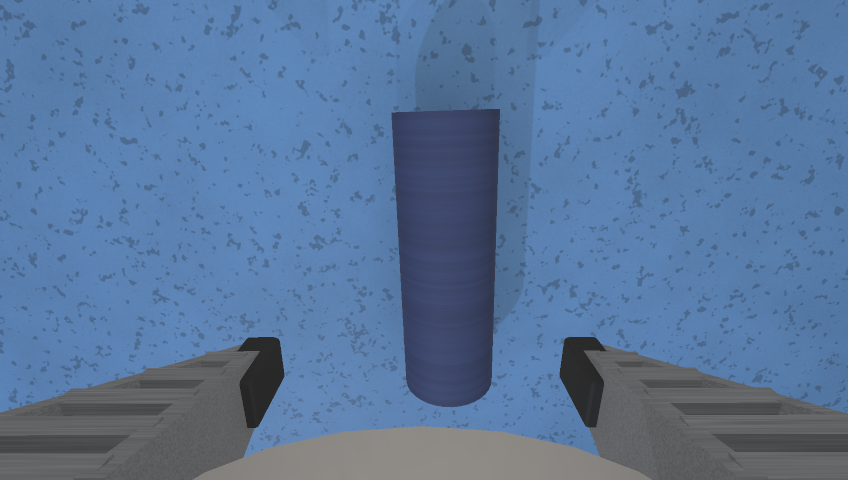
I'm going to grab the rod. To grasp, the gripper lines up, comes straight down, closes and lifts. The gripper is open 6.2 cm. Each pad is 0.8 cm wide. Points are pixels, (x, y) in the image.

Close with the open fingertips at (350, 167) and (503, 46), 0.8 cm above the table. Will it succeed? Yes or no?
No
